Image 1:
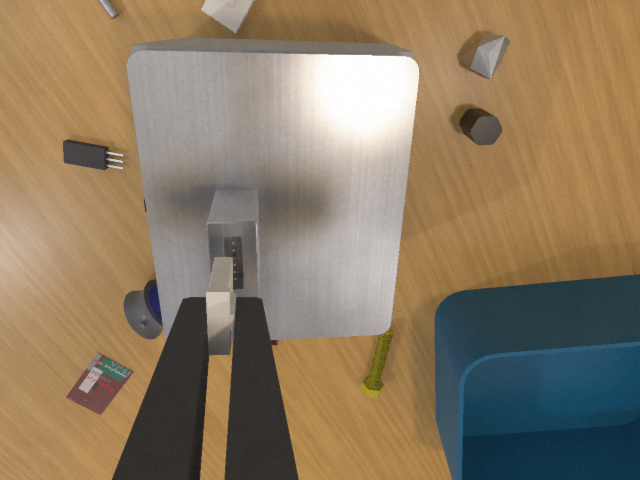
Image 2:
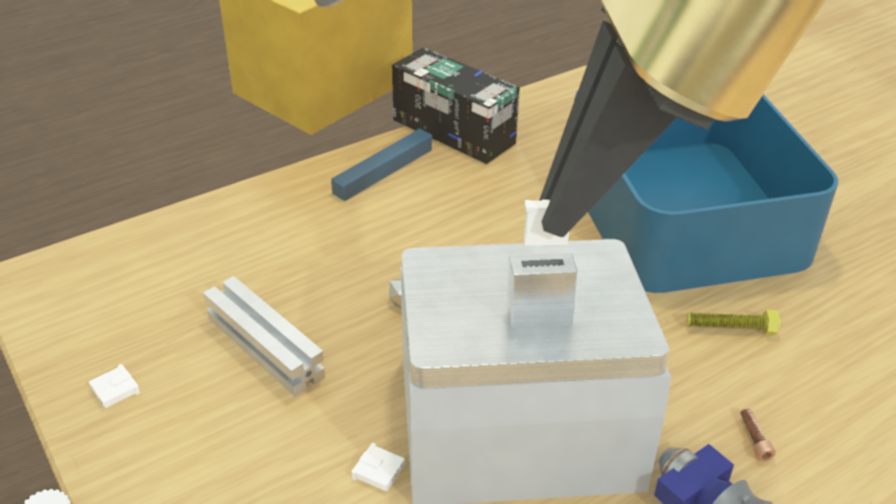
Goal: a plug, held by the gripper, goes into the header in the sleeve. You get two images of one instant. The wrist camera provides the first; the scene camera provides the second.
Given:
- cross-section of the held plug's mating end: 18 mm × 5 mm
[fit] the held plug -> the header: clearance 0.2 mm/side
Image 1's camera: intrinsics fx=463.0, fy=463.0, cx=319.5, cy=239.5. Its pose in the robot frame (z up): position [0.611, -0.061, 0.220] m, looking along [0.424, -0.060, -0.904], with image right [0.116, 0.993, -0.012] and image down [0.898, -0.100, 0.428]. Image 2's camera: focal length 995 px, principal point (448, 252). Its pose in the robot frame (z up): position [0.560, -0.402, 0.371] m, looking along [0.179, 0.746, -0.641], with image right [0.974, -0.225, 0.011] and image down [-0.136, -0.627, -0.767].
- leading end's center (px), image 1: (224, 284)
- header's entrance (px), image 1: (234, 263)
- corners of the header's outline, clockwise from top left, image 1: (223, 236), (241, 236), (244, 288), (227, 289)
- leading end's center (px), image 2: (545, 242)
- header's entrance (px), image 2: (542, 263)
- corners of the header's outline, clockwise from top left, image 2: (520, 260), (562, 258), (565, 265), (522, 267)
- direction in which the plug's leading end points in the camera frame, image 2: [-0.04, 0.84, 0.54]
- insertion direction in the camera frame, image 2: [0.00, 0.84, 0.54]
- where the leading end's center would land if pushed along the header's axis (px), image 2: (544, 265)
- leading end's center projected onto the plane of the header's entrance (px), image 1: (227, 264)
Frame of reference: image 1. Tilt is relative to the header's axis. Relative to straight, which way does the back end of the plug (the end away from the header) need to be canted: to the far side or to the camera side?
Camera side
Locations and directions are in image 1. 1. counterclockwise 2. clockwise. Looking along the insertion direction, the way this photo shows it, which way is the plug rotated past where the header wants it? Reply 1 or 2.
2
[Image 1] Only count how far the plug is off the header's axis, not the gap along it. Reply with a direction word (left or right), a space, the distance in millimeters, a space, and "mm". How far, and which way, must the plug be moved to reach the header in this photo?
right 2.1 mm
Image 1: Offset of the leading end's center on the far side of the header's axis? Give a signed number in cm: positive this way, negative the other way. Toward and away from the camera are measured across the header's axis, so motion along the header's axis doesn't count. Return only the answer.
+0.05
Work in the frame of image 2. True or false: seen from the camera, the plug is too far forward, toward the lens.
True
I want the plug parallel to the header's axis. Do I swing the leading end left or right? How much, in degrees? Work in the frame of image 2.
2 deg right
